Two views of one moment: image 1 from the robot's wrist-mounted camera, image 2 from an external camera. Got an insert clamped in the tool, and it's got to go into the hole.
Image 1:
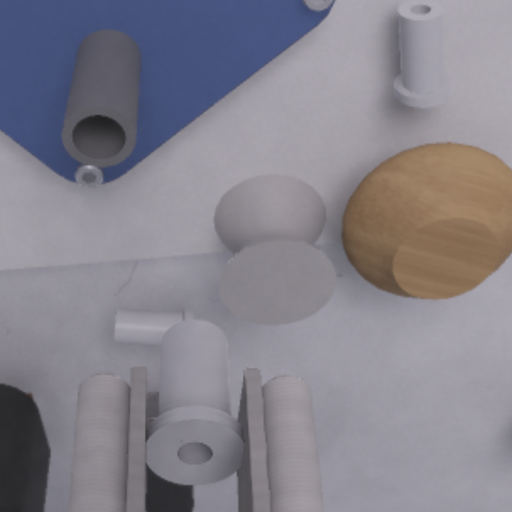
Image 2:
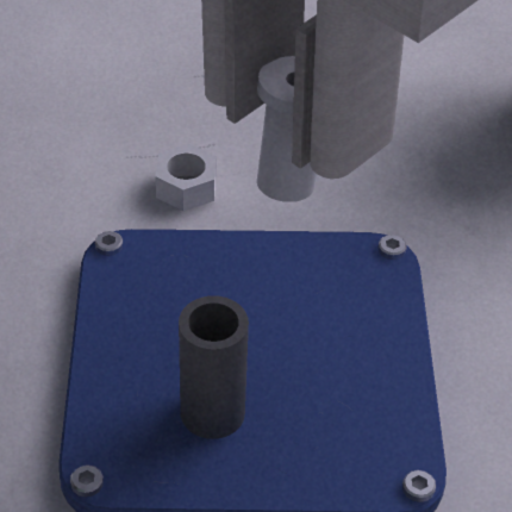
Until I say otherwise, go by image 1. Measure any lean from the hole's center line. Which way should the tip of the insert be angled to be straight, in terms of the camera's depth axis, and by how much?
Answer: Toward the camera, 6°

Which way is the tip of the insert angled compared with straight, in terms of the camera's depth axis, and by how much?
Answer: Away from the camera, 6°

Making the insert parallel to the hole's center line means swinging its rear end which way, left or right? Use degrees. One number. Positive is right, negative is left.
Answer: 1

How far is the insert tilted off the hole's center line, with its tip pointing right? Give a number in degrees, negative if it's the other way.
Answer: 1

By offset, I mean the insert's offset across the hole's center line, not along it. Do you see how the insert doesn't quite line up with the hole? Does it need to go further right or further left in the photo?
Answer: It needs to go further left.

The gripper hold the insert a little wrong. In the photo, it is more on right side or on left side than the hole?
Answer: Right side

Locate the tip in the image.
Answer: (194, 344)

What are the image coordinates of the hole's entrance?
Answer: (98, 137)

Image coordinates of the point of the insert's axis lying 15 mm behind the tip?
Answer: (194, 434)

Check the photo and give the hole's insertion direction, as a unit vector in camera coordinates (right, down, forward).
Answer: [0.01, -0.67, 0.74]

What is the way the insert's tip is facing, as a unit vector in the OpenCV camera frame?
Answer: [0.02, -0.59, 0.81]

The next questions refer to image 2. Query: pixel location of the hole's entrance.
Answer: (213, 322)

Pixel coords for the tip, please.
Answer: (285, 183)

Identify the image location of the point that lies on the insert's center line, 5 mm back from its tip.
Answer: (289, 155)

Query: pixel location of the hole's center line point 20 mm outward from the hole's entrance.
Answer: (214, 241)

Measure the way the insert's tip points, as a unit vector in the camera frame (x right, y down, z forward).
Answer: [-0.07, 0.75, 0.65]

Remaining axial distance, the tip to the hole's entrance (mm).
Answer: 44 mm

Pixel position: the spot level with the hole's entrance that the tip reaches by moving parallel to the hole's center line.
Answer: (273, 372)

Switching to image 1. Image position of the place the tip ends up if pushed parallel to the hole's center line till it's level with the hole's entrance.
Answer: (190, 141)
